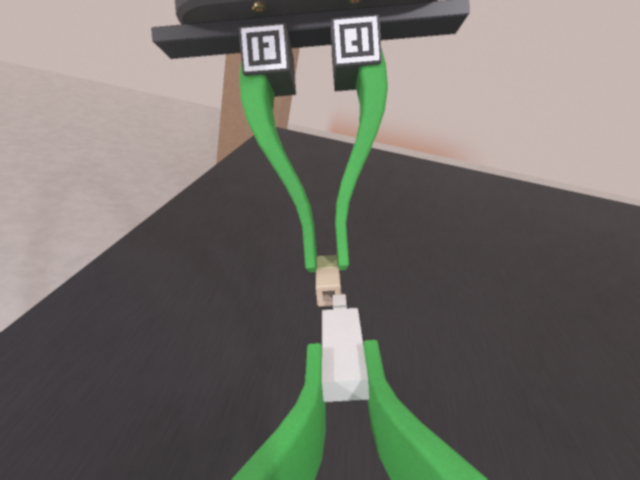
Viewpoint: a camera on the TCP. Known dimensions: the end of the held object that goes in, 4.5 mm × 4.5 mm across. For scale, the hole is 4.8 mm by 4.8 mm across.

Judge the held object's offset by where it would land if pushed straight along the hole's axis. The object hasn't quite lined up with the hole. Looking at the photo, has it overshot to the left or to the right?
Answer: It has overshot to the right.

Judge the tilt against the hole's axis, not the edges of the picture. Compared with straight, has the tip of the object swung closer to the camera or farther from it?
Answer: farther

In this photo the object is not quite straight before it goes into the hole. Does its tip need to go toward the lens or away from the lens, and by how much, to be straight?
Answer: Toward the lens, 5°

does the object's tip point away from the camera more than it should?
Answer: yes
